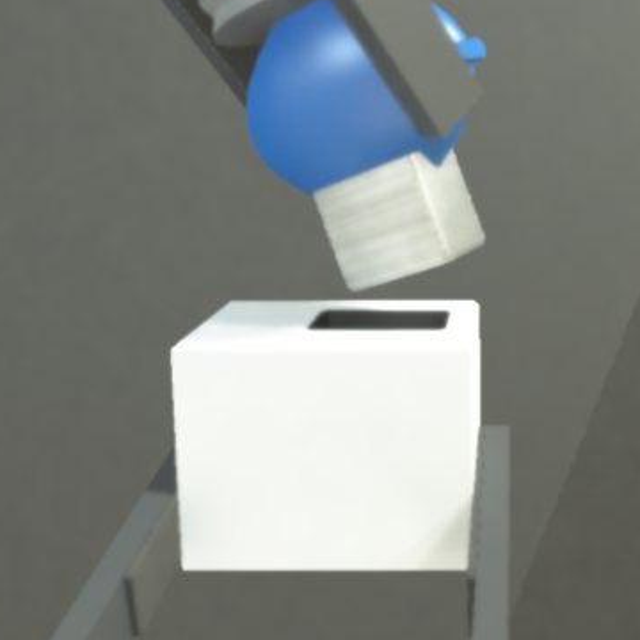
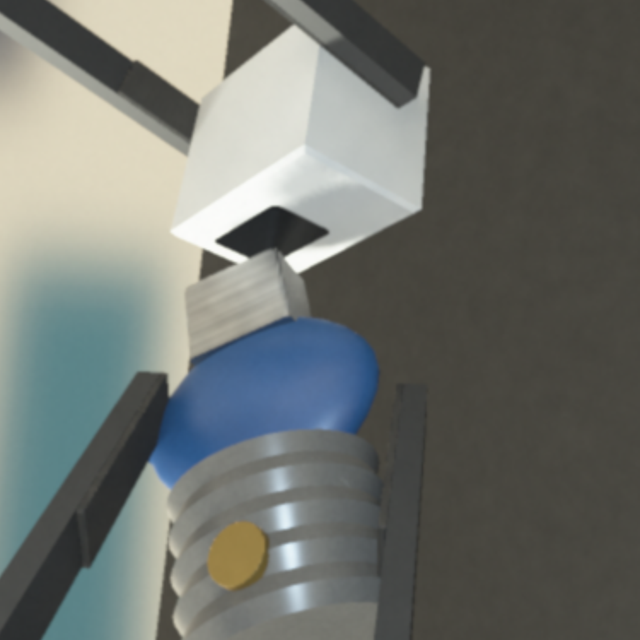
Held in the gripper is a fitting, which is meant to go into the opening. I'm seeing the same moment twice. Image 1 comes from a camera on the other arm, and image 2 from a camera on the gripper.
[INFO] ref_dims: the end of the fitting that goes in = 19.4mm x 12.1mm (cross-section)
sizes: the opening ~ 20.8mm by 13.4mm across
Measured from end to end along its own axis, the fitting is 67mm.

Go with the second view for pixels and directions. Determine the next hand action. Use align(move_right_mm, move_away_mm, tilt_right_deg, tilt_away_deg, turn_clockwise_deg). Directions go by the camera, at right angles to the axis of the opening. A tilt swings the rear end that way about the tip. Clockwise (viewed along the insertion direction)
align(3.4, -4.7, -14, 15, -27)
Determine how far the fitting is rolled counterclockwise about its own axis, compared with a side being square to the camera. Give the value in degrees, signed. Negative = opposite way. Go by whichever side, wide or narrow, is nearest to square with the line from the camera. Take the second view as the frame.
23
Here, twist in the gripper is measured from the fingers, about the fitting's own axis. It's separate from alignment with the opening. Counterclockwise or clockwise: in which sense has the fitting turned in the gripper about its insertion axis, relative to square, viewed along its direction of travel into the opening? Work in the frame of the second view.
Counterclockwise
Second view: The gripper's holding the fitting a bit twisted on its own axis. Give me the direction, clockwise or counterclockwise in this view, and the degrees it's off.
Counterclockwise, 21°
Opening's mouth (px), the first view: [381, 319]
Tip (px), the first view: [418, 268]
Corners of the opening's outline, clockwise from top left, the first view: [322, 309], [452, 309], [446, 331], [303, 331]
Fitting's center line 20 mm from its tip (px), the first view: [371, 143]
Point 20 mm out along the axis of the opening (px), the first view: [378, 189]
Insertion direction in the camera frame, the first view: [0.00, 0.99, 0.14]
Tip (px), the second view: [244, 284]
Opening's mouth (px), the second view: [271, 236]
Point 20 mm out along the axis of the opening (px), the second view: [254, 335]
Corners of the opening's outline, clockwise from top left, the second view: [210, 241], [274, 202], [333, 231], [267, 267]
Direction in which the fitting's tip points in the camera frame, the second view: [-0.25, -0.69, 0.68]
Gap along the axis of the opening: 8.1 mm
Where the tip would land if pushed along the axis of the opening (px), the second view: [251, 246]
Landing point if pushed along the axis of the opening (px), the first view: [419, 320]
